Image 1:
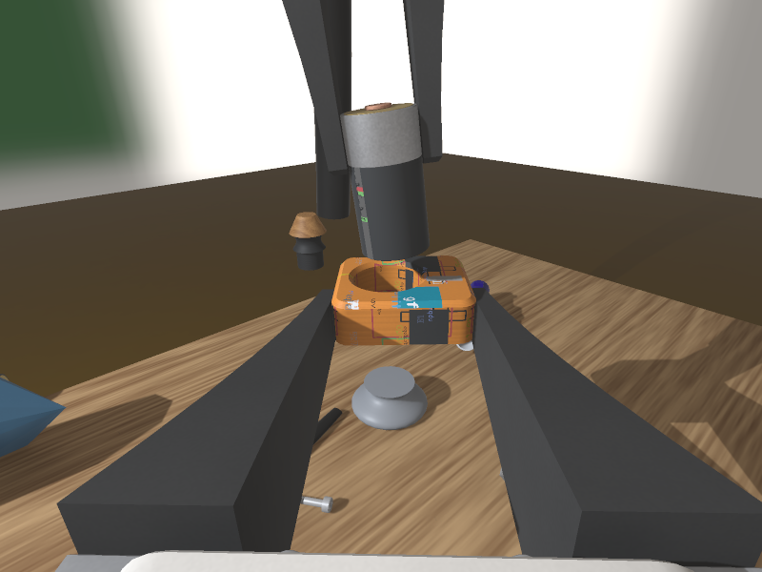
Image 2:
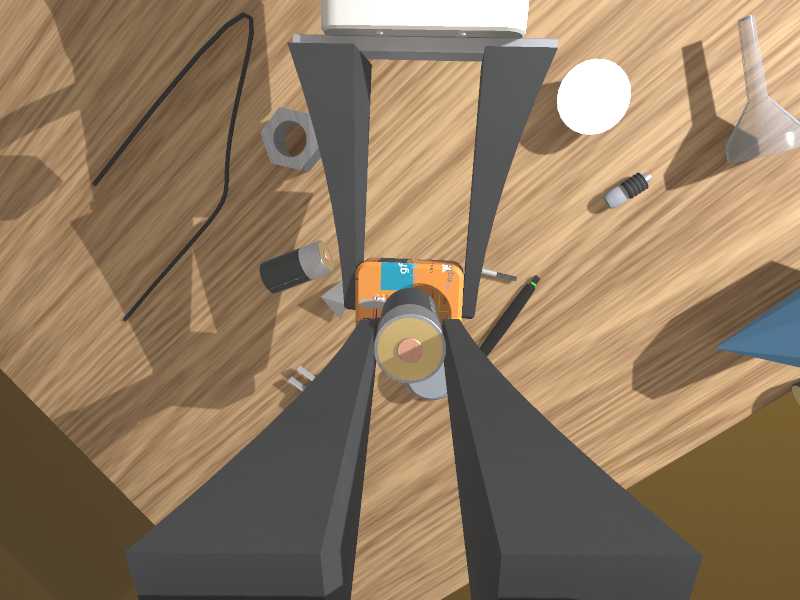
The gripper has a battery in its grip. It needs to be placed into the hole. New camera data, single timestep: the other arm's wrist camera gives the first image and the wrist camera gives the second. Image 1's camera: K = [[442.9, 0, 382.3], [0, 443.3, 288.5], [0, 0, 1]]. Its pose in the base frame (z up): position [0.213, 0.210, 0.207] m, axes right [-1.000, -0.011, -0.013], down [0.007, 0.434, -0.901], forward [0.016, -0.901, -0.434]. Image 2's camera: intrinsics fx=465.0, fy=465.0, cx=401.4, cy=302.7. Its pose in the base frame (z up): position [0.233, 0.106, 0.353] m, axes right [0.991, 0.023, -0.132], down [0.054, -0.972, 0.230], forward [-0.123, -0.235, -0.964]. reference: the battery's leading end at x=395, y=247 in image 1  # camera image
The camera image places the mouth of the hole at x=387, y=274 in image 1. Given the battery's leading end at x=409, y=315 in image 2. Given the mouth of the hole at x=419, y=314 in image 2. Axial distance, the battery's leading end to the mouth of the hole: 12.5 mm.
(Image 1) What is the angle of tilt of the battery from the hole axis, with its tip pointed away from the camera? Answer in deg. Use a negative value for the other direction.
1

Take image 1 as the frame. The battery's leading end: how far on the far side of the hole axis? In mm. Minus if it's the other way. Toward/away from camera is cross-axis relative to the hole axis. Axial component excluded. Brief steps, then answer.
Image 1: tip at x=395, y=247, hole at x=387, y=274
Image 2: tip at x=409, y=315, hole at x=419, y=314
Let g be the gap along the axis, d the offset away from image 1's camera, and s the offset to the right in image 1
s ≈ 3.5 mm
In image 1 it looks 10.3 mm out along the axis: 0.91 g + 0.41 d = 10.3
In image 2 it looks 1.7 mm out along the axis: 0.27 g + 0.93 d + 0.26 s = 1.7
Solving: g = 12.6 mm, d = -2.8 mm
Answer: -2.8

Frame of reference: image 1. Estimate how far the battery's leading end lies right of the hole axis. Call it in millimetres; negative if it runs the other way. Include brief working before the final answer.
Tip at x=395, y=247, hole at x=387, y=274
Gap along the axis ≈ 12.5 mm
Pushed straight in, it lands at x=396, y=277
Its miss has a component of 8.7 px right
Scale that way ≈ 2.51 px/mm
Offset = 8.7 / 2.51 = 3.5 mm
Answer: 3.5

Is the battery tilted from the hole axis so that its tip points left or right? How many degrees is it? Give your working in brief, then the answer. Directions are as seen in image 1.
Tip at x=395, y=247
50 mm back along its center line: x=378, y=108
If it were straight, that would be at x=394, y=107
The difference has a component of 15.6 px left
At about 3.0 px/mm, that's 15.6 / 3.0 = 5.2 mm
Its back end leans asin(5.2 / 50) = 6° that way, so its tip points right
Answer: Right, 6°
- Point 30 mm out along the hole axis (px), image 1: x=385, y=201
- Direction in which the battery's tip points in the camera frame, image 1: [0.13, 0.89, 0.44]
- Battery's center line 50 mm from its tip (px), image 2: x=409, y=349
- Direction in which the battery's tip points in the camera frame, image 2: [0.02, -0.22, 0.98]
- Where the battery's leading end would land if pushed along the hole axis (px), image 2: x=412, y=308
